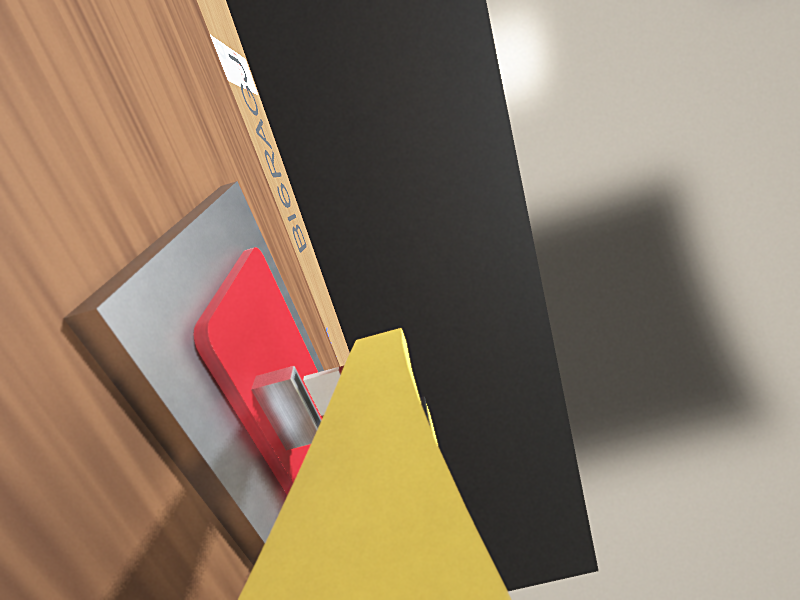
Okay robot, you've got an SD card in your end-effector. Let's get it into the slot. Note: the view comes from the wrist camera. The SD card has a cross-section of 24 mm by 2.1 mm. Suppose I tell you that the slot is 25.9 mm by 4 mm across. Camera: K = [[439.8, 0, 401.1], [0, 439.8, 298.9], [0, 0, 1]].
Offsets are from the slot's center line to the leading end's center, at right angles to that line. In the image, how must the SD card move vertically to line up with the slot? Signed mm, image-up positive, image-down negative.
+1 mm
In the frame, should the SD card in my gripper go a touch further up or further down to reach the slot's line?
up
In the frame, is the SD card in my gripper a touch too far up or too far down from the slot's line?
down
